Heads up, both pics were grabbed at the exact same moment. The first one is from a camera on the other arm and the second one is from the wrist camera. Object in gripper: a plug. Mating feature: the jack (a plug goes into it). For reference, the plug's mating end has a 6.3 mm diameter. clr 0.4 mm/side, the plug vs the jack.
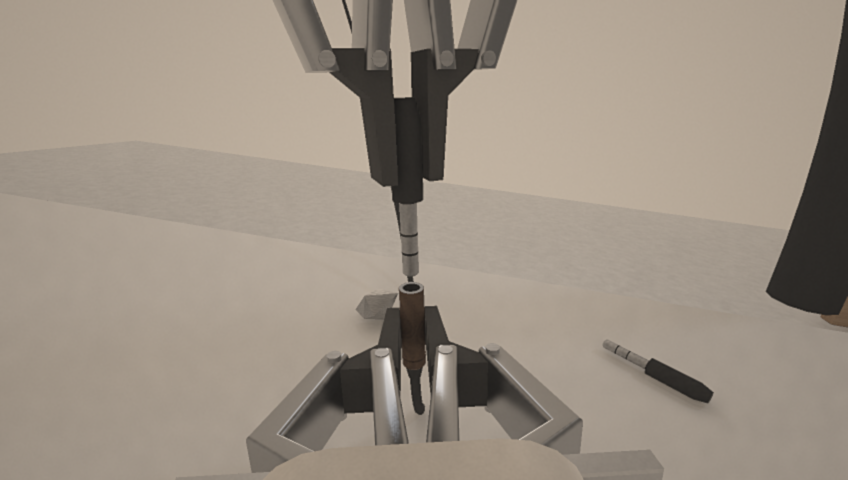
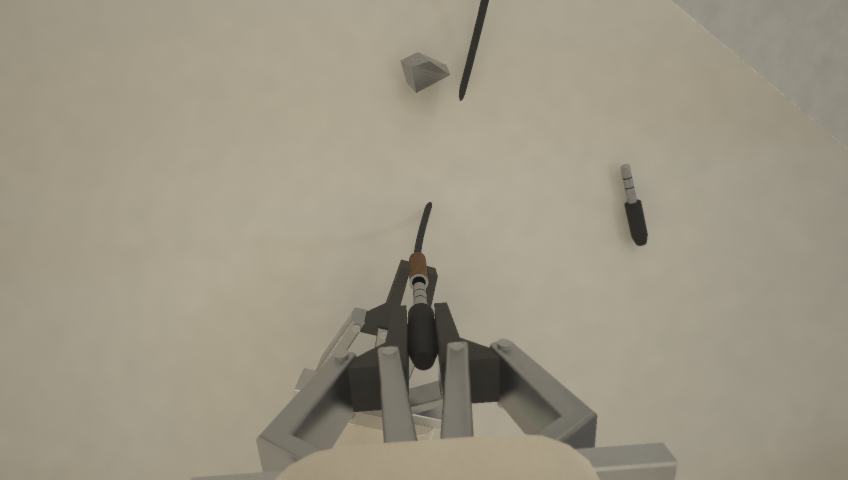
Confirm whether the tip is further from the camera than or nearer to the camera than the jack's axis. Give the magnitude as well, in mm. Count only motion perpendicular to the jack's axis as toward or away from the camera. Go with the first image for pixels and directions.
0.0 mm
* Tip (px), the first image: (410, 274)
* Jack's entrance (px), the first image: (411, 287)
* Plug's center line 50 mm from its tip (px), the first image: (405, 143)
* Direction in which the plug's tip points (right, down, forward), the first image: [0.03, 0.93, 0.36]
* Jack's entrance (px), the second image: (418, 282)
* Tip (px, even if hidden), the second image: (419, 287)
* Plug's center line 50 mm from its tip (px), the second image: (422, 339)
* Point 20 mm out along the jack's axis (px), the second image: (420, 299)
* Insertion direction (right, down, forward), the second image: [-0.04, -0.29, 0.96]
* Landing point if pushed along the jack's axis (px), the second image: (419, 282)
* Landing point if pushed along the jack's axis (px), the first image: (411, 287)
